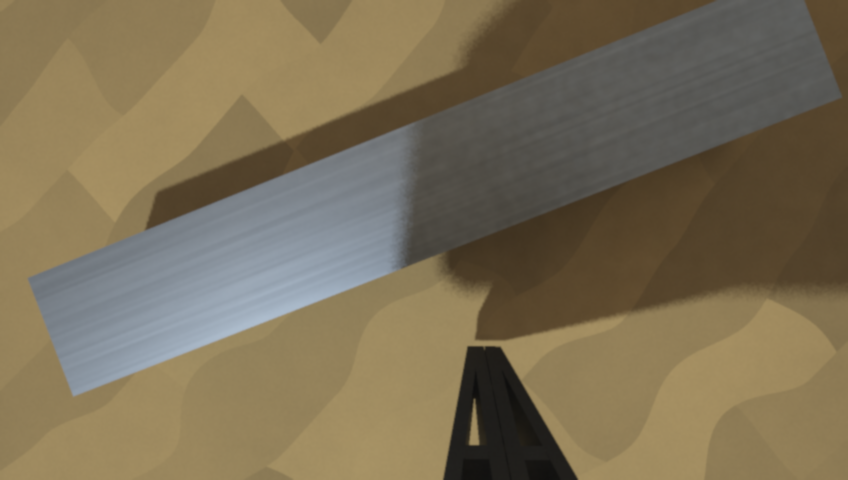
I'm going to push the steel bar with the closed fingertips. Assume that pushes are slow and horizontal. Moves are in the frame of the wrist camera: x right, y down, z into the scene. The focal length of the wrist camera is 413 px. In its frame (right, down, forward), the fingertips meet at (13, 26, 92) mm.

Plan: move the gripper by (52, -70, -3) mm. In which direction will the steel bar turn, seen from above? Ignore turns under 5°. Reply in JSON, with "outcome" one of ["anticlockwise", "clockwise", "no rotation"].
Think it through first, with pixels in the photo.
The push goes from (483, 356) to (725, 34).
In the photo, it goes mostly up.
The center of mass is at (422, 197).
The push's line passes right of the center of mass.
Pushing up, right of the center of mass, turns it counterclockwise.
Answer: {"outcome": "anticlockwise"}
